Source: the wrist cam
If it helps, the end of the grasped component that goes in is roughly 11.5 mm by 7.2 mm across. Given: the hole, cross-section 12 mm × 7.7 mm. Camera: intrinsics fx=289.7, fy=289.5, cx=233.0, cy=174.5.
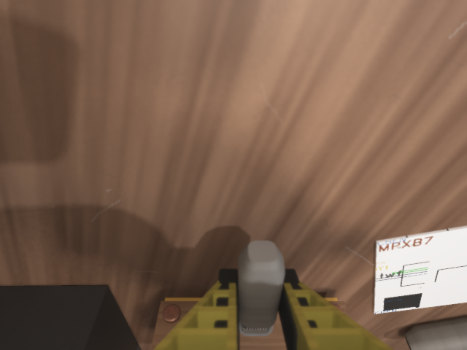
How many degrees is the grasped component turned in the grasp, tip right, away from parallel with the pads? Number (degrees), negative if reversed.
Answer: 0
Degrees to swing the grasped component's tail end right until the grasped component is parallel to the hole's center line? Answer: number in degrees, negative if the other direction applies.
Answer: 0
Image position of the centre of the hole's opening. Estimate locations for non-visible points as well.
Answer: (255, 323)
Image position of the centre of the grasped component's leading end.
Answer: (255, 320)
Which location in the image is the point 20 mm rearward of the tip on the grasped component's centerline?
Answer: (258, 291)
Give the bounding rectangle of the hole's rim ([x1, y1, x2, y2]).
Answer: [239, 313, 270, 333]
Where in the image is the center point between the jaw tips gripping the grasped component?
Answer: (256, 285)
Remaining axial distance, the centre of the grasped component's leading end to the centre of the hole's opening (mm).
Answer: 2.6 mm
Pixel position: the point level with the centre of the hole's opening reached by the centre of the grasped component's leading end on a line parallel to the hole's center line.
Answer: (255, 323)
